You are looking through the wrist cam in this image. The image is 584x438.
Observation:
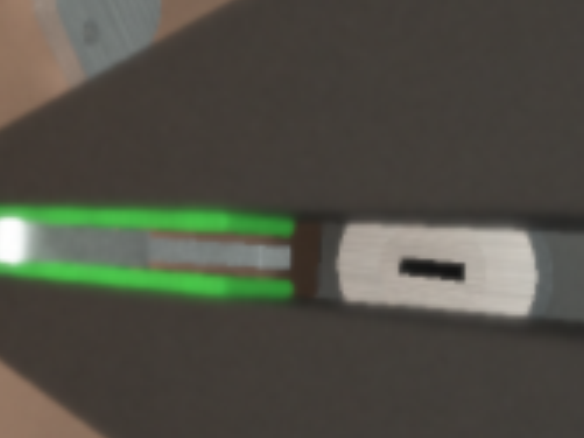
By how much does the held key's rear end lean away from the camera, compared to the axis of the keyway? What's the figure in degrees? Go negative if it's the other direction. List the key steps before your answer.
If it were straight, the held key would be seen about 22° from end-on
It's seen about 35° from end-on
Its rear end leans 35 - 22 = 13° away from the camera, so its tip points toward the camera
Answer: 13
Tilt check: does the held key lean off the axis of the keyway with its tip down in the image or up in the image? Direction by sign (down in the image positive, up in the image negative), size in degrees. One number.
1
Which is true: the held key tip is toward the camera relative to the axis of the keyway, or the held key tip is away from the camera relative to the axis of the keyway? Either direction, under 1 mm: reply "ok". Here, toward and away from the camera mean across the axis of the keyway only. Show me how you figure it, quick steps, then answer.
Tip at (280, 257), keyway at (431, 269)
Gap along the axis ≈ 42.9 mm
Pushed straight in, it lands at (394, 263)
Its miss has a component of 36.9 px away from the camera
Scale that way ≈ 7.04 px/mm
Offset = 36.9 / 7.04 = 5.2 mm
Answer: Away
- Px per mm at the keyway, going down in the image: 6.7
